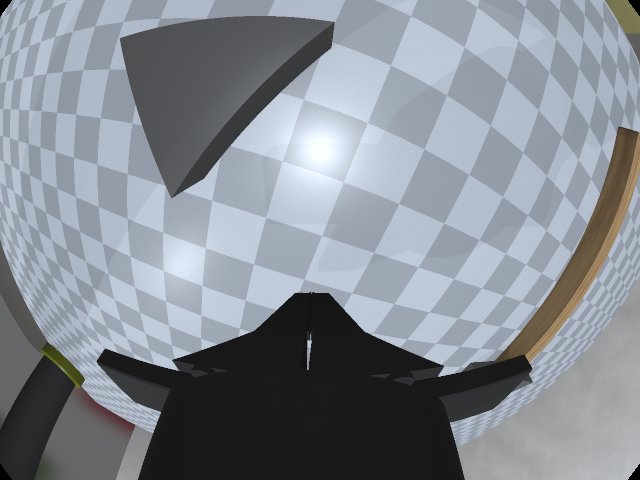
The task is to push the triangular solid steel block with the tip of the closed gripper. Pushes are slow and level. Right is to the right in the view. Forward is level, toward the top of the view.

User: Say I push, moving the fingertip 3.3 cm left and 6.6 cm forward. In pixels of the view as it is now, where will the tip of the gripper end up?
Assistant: (198, 111)

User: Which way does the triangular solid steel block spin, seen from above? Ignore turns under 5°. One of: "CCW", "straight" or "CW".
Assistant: CW

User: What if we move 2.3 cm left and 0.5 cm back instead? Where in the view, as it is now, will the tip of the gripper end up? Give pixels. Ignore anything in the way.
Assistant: (255, 305)

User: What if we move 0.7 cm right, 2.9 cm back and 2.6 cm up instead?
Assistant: (328, 396)
